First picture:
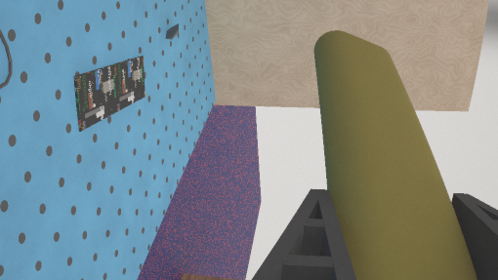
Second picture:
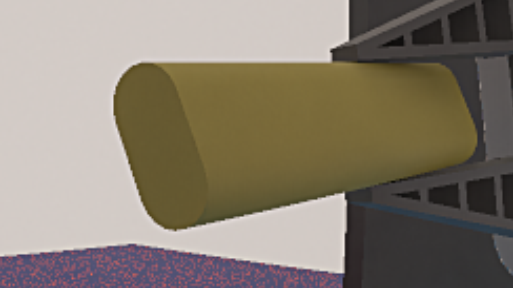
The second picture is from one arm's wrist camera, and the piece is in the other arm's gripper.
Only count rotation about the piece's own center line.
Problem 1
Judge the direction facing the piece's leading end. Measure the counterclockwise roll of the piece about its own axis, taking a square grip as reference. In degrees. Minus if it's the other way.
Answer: 18
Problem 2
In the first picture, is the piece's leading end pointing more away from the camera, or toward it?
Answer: Away
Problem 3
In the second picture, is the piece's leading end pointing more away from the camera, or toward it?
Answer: Toward
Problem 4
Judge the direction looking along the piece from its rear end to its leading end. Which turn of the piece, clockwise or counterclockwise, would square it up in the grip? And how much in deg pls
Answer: 18° counterclockwise
